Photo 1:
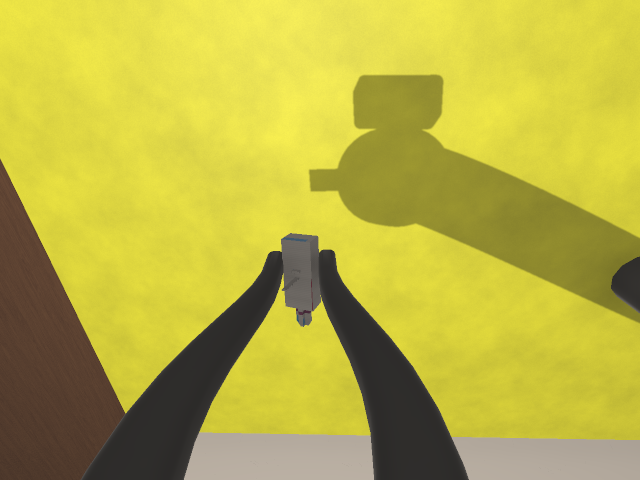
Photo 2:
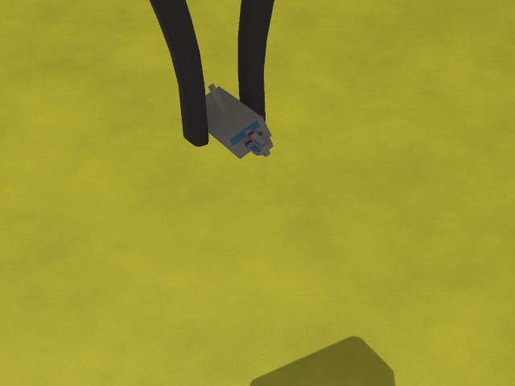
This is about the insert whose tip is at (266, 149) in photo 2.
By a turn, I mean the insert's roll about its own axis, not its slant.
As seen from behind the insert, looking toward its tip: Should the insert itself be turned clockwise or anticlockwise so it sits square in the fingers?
Anticlockwise
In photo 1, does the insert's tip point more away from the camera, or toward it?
Away
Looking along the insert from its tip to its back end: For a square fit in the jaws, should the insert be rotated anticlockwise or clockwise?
Clockwise
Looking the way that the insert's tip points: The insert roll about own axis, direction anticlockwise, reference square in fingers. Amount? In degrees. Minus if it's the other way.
-22.9
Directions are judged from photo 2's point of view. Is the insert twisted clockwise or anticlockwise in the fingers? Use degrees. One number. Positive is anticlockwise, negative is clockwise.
22.9
